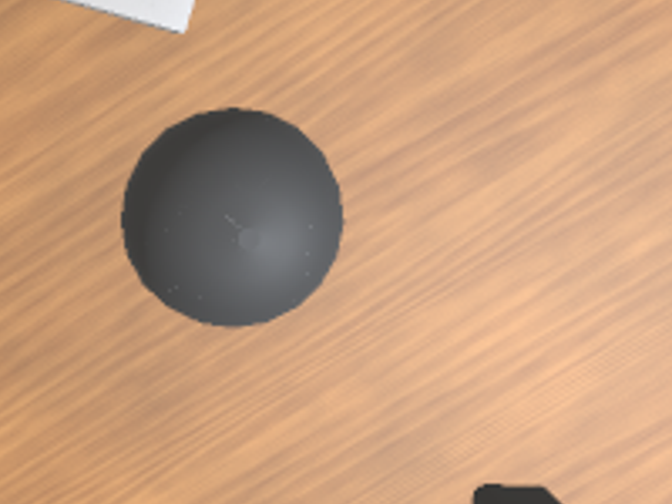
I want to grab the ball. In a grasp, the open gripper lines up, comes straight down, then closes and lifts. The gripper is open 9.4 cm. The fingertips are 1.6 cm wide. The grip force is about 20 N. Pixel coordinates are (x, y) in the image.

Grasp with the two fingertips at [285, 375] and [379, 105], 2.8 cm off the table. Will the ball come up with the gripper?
No.
